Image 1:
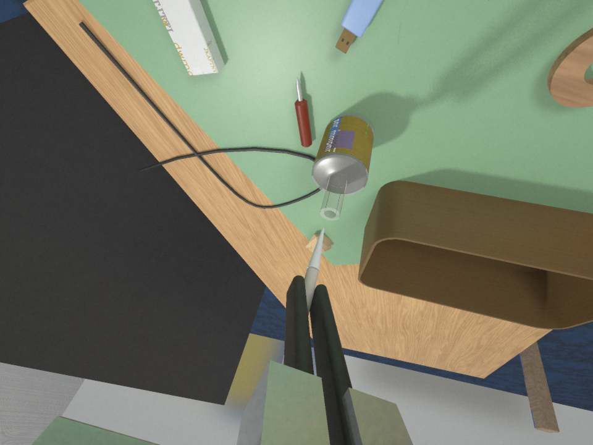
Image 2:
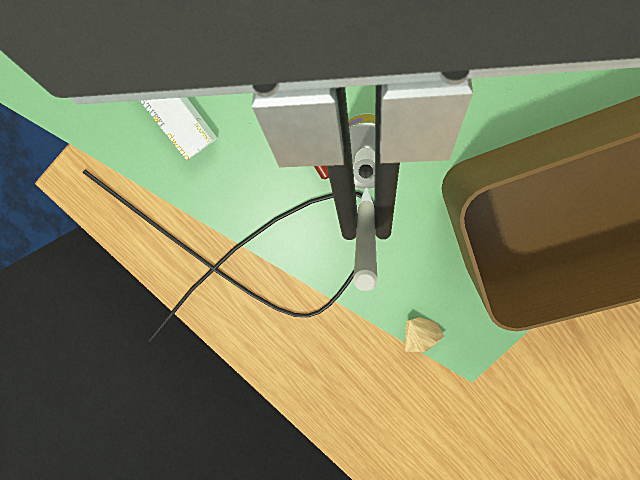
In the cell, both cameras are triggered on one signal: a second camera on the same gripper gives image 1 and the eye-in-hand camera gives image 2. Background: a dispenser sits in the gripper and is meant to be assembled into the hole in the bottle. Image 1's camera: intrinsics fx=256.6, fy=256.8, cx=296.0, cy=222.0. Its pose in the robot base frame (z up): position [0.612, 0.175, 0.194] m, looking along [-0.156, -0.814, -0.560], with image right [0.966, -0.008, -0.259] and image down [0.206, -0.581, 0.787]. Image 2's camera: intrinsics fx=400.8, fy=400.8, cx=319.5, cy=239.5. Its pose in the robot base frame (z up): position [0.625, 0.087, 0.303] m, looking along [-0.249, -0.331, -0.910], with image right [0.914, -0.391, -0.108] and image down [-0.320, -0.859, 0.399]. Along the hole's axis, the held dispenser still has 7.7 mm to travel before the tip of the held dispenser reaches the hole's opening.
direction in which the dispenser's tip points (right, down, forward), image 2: [0.11, -0.40, 0.91]
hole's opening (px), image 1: (329, 214)
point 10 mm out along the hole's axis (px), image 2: (365, 176)
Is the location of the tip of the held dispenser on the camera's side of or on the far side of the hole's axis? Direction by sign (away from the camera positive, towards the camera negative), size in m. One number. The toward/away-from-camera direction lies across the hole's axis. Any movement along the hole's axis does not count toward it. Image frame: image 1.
0.0073
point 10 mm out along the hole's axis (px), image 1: (327, 226)
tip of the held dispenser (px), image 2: (366, 188)
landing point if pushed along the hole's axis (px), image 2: (366, 184)
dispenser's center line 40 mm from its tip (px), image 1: (309, 282)
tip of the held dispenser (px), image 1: (323, 228)
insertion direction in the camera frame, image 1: [0.26, -0.79, 0.56]
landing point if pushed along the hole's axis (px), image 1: (325, 219)
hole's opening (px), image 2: (365, 171)
